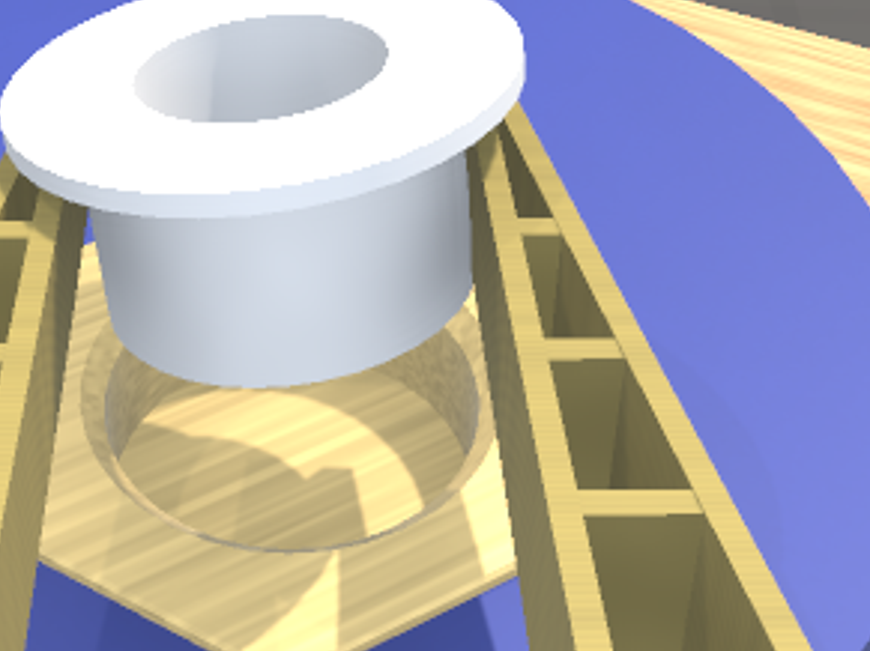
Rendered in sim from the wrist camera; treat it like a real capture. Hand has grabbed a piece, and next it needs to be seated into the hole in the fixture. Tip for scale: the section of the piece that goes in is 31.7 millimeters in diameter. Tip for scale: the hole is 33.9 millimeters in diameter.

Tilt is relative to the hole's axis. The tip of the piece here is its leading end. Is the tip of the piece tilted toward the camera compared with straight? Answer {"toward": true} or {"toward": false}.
{"toward": true}

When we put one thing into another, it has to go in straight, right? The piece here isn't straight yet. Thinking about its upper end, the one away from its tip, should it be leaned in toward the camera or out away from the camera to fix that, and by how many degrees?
In toward the camera, 12 degrees.

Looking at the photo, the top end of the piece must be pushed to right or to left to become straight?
right
